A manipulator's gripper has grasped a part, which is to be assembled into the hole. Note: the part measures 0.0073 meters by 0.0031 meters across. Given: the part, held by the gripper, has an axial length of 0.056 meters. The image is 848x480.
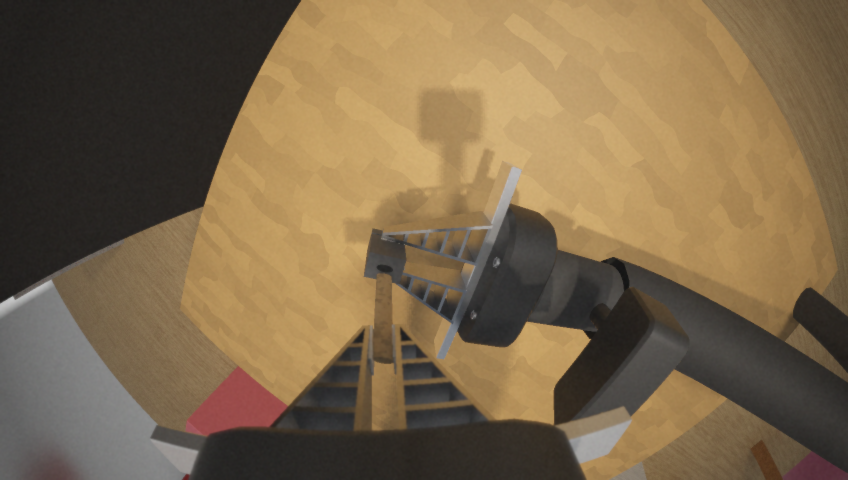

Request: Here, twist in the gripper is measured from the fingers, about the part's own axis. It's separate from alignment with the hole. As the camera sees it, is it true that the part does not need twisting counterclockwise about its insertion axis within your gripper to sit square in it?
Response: No
